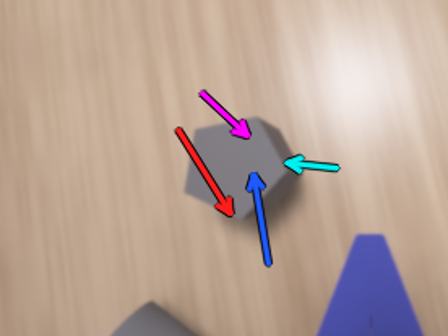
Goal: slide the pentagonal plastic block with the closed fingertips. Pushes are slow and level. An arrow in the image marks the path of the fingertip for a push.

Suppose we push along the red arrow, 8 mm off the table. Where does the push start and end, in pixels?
From (178, 130) to (230, 213)

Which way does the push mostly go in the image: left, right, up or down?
down

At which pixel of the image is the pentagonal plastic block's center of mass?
(248, 167)

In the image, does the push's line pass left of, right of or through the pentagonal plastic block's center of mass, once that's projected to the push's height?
Left of it

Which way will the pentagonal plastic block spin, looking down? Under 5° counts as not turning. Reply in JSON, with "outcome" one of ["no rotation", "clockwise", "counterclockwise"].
{"outcome": "counterclockwise"}
